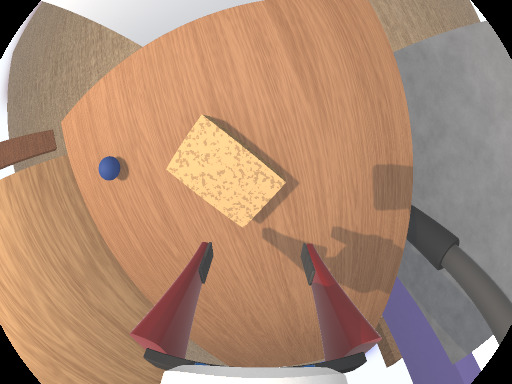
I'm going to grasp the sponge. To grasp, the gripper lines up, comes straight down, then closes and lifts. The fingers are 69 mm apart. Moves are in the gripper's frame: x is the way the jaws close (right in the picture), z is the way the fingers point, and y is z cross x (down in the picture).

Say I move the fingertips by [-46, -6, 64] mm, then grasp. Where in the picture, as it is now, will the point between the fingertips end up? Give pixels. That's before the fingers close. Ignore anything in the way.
[215, 206]

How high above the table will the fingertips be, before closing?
8 mm

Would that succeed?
No.

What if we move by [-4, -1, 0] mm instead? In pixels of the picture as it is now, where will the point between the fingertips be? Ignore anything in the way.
[252, 249]

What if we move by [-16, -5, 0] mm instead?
[236, 244]

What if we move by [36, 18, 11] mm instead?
[298, 258]

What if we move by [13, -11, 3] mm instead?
[275, 236]

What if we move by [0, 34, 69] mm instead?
[257, 236]

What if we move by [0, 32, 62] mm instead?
[257, 238]

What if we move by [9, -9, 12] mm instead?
[268, 232]

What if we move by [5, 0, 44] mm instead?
[262, 222]
